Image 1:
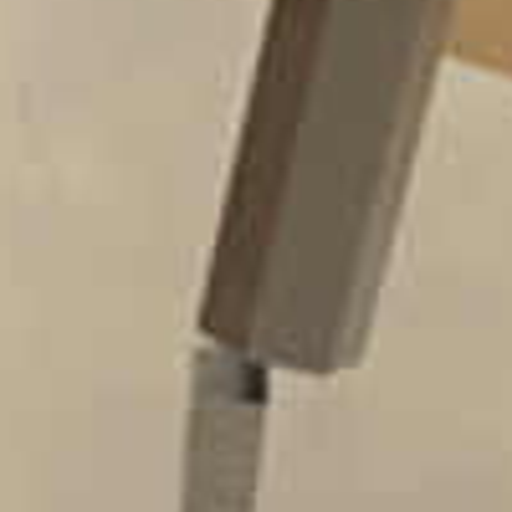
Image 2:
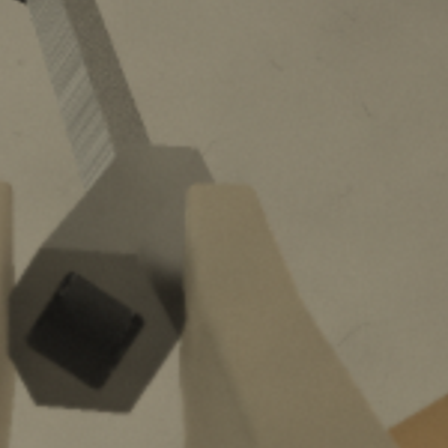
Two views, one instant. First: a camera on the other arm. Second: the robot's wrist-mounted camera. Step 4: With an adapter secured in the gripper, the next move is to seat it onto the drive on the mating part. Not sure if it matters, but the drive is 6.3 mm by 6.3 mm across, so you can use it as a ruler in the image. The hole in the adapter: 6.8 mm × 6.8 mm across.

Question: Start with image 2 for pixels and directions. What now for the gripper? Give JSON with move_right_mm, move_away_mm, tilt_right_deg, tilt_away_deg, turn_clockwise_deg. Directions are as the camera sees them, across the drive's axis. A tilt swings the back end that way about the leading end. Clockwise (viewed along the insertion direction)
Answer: {"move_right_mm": -2.9, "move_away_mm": 2.1, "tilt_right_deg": 11, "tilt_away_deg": 30, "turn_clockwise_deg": 1}
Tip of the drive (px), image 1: (230, 374)
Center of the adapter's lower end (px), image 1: (277, 348)
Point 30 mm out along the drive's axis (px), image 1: (261, 86)
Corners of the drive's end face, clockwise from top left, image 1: (191, 343), (268, 347), (268, 405), (190, 401)
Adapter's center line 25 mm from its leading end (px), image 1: (355, 35)
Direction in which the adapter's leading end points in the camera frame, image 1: [-0.21, 0.86, 0.47]
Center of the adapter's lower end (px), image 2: (160, 202)
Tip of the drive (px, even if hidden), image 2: (132, 207)
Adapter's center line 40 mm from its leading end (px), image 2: (94, 313)
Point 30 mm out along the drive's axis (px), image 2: (201, 407)
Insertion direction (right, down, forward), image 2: [-0.19, -0.56, 0.81]
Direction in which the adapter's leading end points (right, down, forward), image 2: [0.16, -0.18, 0.97]
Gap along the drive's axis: 4 mm
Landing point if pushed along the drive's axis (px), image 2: (153, 183)
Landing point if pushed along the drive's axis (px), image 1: (274, 378)
